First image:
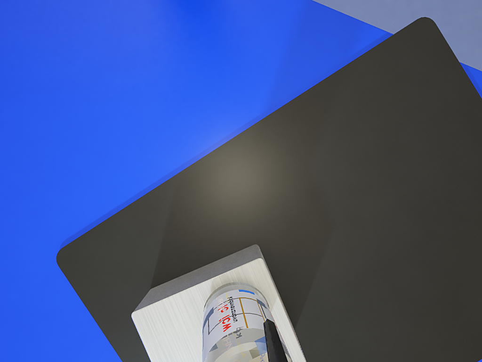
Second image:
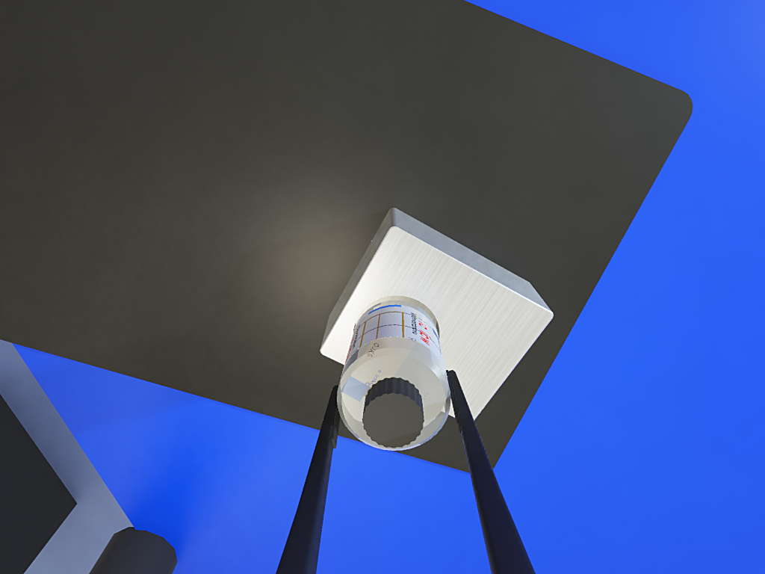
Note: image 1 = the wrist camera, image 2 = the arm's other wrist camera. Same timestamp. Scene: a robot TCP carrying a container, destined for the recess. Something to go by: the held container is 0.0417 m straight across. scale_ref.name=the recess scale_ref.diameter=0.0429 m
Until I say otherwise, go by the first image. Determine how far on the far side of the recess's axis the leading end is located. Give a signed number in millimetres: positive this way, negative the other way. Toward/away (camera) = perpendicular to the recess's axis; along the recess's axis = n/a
-1.1

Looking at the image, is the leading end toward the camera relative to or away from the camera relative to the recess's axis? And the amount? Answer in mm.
toward, 1.1 mm

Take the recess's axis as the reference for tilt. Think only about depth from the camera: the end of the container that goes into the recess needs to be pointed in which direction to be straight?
Away from the camera

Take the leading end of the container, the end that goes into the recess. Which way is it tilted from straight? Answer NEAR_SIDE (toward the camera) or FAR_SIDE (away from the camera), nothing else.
NEAR_SIDE

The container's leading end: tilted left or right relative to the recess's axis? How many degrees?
left, 6.4°

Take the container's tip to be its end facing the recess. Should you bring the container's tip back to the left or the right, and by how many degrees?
The right, 6.4°
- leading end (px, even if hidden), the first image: [235, 315]
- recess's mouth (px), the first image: [236, 315]
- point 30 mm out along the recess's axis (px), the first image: [236, 341]
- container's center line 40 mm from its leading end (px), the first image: [244, 357]
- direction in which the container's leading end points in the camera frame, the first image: [-0.13, -0.07, 0.99]
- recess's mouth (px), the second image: [396, 335]
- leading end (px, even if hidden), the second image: [395, 339]
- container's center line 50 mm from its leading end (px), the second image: [394, 386]
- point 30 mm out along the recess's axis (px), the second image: [397, 367]
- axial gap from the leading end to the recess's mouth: 2.5 mm
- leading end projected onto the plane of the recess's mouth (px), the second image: [395, 337]
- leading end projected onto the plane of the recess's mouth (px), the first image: [235, 313]
